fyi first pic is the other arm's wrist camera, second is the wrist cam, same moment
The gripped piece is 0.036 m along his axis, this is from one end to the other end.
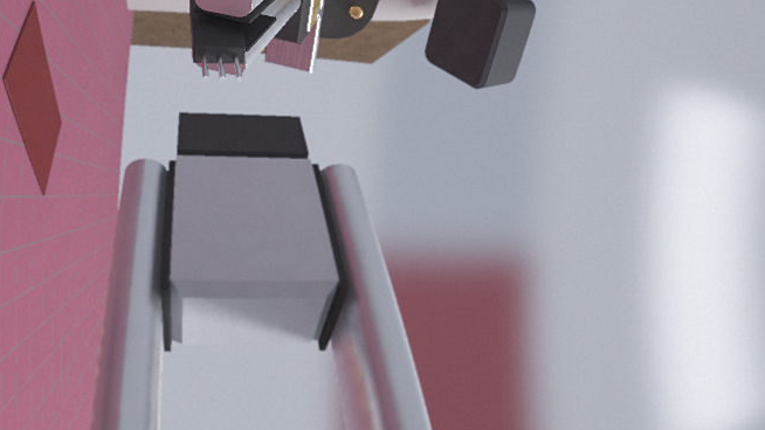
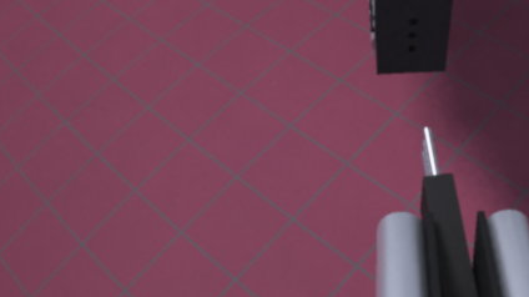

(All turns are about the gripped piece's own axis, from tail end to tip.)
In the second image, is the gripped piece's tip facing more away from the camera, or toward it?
Away
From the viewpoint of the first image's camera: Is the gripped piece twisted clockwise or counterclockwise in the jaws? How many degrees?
0°
